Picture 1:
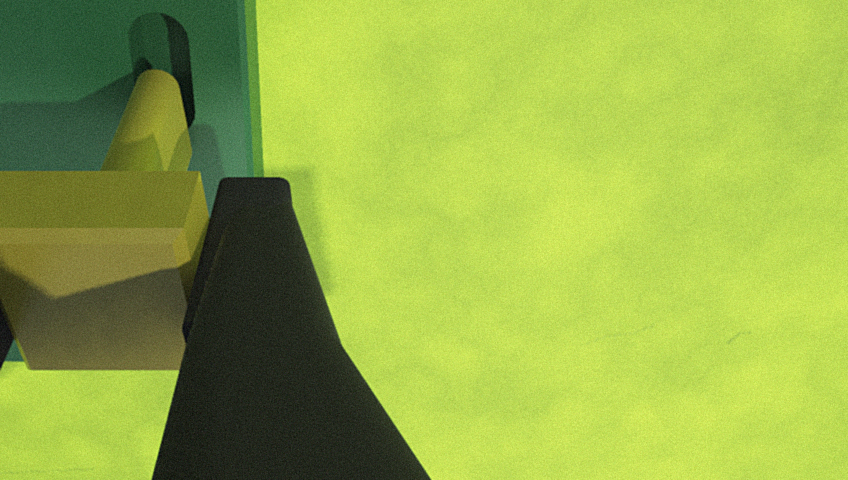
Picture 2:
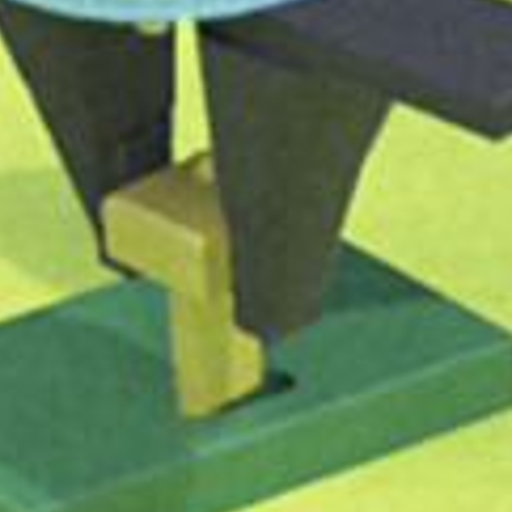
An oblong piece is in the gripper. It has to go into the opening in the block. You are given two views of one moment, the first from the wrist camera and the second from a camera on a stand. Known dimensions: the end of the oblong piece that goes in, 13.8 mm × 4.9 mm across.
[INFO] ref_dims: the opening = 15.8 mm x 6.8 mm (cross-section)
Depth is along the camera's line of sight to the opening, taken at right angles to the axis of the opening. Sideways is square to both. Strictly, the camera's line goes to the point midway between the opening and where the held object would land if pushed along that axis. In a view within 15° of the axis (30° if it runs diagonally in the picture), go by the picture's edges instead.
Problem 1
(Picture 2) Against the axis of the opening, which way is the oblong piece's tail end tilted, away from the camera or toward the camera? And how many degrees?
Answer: toward, 3°
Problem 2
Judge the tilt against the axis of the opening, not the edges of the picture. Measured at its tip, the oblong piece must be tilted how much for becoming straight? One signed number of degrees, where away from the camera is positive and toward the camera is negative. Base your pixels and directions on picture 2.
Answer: -3°
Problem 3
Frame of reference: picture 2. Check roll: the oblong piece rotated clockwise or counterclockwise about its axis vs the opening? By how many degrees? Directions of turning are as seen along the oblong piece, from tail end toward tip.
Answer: counterclockwise, 3°
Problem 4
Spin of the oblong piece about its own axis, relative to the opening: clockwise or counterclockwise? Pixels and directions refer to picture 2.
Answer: counterclockwise
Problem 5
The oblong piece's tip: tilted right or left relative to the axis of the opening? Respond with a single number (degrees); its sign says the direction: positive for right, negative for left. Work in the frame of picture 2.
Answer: +7
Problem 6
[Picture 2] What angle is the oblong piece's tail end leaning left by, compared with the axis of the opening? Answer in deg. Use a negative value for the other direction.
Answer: +7
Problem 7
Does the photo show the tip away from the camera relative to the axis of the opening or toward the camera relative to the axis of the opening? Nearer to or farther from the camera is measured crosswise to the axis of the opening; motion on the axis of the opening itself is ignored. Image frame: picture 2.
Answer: toward
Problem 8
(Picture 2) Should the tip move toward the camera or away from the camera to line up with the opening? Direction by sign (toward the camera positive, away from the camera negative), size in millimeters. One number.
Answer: -3.4
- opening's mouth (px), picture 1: [162, 76]
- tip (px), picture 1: [165, 119]
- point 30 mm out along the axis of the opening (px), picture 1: [103, 218]
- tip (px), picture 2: [219, 393]
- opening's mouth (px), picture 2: [248, 389]
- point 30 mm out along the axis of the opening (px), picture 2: [259, 194]
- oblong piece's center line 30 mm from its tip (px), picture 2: [204, 202]
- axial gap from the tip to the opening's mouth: 1.0 mm
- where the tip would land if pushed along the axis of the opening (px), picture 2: [219, 399]
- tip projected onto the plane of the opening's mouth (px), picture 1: [166, 115]
